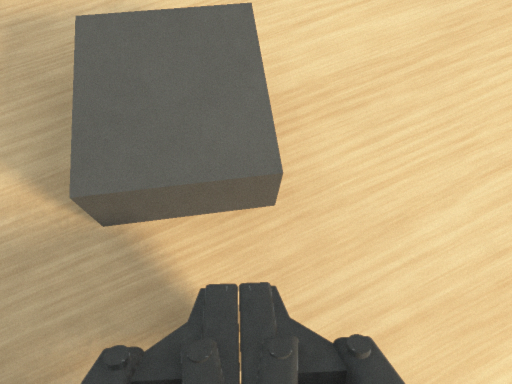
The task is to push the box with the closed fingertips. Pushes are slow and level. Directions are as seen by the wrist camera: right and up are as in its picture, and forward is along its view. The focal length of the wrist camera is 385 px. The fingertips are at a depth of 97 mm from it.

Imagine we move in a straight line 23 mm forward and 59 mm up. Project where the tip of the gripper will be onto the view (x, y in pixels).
[240, 108]

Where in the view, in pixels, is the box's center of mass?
[178, 113]

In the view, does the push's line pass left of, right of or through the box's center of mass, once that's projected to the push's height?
Right of it

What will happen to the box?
It slides, and turns counterclockwise by about 25° (seen from above).

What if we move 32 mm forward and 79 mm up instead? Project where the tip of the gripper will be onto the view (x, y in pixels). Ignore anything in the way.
[243, 55]

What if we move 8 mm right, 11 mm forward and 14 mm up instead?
[269, 260]
